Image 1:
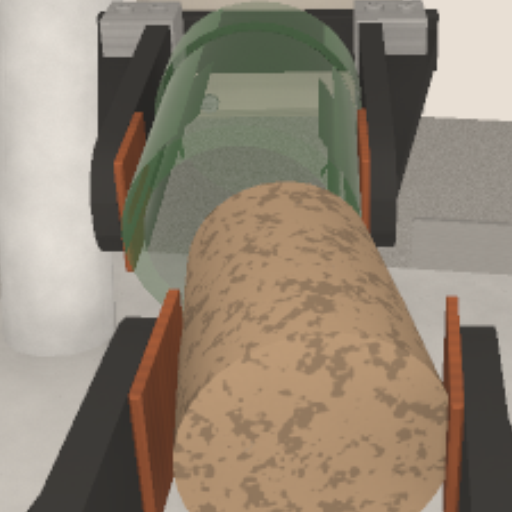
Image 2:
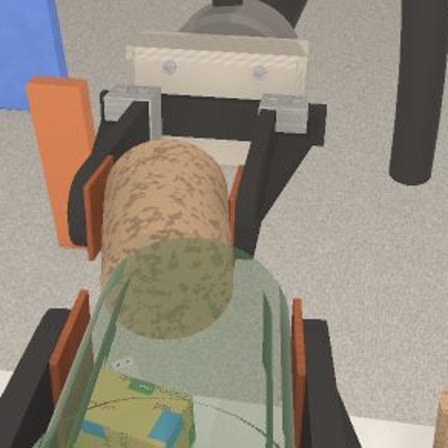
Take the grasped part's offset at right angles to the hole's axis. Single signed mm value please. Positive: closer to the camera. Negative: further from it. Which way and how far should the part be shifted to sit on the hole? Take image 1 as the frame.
-1.7
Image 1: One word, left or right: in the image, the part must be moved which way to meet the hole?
left
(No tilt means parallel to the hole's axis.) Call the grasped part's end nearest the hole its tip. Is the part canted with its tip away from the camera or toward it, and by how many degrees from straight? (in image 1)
Tip away from the camera, 2°
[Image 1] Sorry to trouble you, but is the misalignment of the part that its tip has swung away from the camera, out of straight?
Yes
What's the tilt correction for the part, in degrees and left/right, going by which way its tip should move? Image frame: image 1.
8° right
